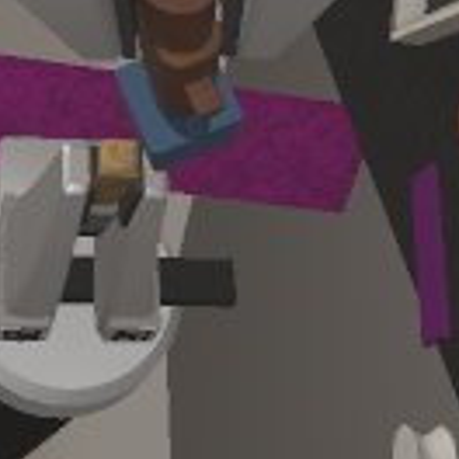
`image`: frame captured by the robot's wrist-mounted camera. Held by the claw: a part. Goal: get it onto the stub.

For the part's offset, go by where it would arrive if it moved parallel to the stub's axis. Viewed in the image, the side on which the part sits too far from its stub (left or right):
Right
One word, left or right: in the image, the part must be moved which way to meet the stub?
left
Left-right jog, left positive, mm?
4 mm
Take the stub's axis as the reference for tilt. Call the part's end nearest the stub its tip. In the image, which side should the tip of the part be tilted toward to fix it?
Left
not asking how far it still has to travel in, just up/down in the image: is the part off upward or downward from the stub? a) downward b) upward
a
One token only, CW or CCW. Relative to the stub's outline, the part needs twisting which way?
CW
